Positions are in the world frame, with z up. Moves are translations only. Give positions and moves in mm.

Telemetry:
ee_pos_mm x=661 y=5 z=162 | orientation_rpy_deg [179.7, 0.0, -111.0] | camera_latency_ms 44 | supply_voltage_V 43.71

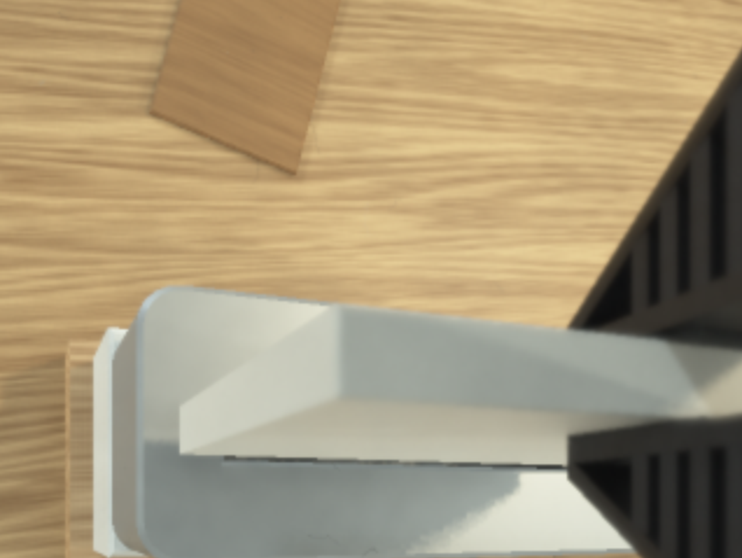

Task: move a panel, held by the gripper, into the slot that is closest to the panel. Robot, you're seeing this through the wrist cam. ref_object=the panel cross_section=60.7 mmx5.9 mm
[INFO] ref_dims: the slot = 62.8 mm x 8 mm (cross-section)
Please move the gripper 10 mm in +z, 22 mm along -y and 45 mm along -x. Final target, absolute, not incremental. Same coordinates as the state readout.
x=616 y=-17 z=172
